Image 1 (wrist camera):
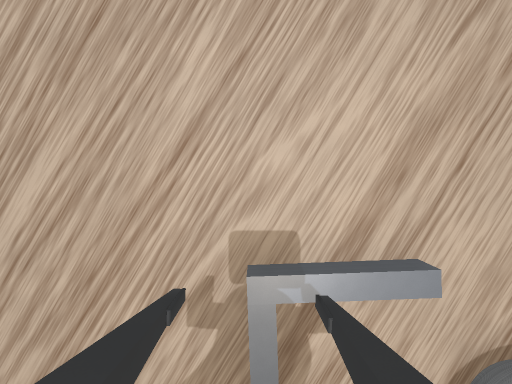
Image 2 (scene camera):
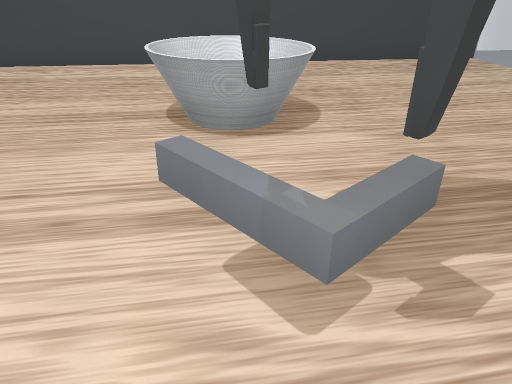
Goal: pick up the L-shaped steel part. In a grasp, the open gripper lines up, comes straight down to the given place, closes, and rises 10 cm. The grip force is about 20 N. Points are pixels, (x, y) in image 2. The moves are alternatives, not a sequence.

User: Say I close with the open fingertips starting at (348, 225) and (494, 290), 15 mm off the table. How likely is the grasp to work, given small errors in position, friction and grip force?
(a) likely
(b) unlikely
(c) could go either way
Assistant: b

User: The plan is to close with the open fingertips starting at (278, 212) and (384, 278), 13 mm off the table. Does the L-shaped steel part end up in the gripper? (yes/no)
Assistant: no
